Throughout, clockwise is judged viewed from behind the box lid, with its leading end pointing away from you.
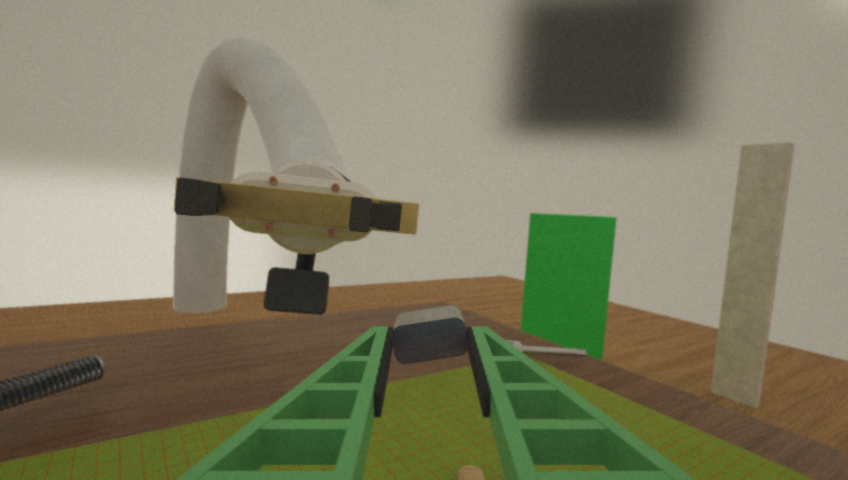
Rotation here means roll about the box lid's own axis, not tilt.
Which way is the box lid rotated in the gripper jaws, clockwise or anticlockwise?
anticlockwise
